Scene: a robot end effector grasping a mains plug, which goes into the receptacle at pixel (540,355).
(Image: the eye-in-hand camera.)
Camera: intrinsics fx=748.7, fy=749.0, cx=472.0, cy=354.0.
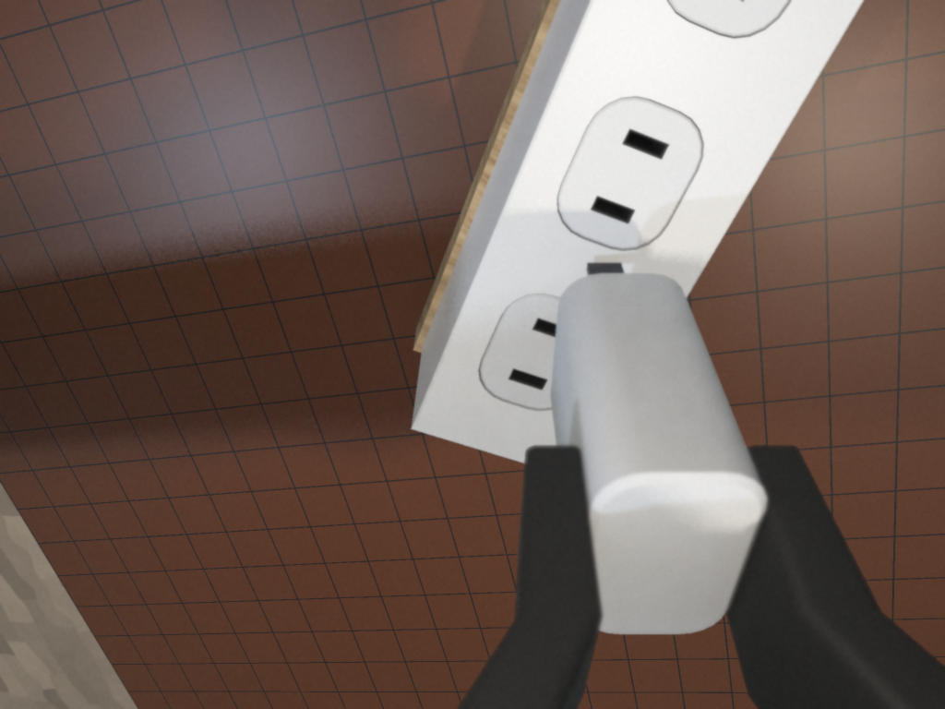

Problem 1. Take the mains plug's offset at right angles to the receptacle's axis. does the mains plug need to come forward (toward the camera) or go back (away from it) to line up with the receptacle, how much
back, 12 mm
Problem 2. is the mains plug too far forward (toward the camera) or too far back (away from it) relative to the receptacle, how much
too far forward, 12 mm
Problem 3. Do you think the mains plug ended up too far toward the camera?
Yes
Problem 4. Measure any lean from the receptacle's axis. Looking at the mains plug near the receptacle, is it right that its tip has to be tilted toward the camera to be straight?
No
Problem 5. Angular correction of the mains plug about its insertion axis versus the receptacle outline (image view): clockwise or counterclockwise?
clockwise
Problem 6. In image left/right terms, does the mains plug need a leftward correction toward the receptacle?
Yes
